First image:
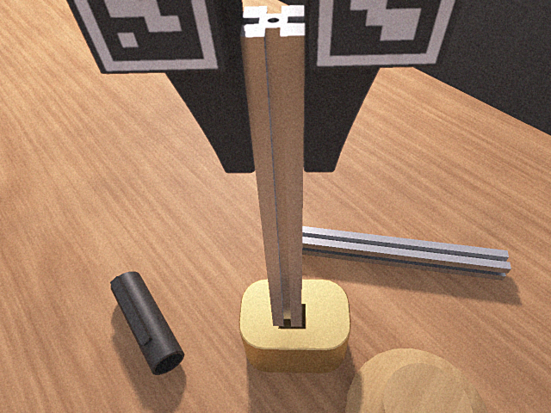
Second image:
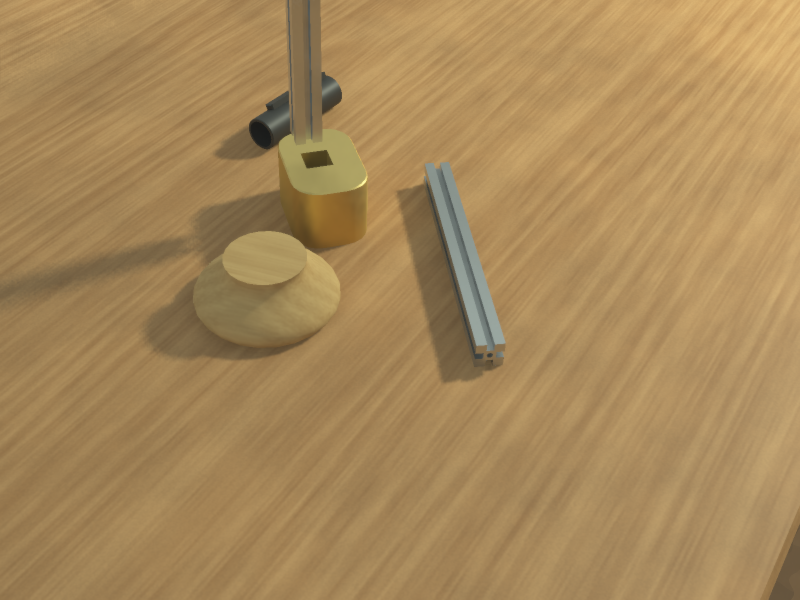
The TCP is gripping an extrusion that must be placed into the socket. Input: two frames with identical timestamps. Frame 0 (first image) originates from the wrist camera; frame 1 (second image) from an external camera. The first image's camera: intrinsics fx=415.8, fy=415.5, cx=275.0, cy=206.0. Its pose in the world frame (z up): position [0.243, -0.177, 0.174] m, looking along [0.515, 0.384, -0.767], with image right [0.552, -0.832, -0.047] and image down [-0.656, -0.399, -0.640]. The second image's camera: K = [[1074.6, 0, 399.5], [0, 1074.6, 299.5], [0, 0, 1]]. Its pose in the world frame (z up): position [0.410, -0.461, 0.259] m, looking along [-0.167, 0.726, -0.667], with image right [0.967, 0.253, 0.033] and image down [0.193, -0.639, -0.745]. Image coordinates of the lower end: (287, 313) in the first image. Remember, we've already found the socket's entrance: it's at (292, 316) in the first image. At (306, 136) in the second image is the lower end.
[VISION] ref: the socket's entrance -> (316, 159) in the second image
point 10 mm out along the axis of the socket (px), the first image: (291, 303)
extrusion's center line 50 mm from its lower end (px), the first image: (283, 229)
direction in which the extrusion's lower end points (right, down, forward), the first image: [0.04, 0.64, 0.77]
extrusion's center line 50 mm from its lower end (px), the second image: (303, 12)
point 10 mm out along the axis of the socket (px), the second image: (316, 136)
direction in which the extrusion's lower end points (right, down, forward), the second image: [-0.04, 0.74, 0.67]
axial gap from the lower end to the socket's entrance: 9.9 mm
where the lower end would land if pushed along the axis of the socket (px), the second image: (306, 158)
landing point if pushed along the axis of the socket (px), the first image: (288, 324)
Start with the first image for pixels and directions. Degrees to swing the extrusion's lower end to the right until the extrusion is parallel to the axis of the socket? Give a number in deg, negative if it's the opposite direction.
0
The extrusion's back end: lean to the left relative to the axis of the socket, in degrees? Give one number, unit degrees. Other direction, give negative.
0
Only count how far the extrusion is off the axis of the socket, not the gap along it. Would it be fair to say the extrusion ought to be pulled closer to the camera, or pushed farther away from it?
pushed
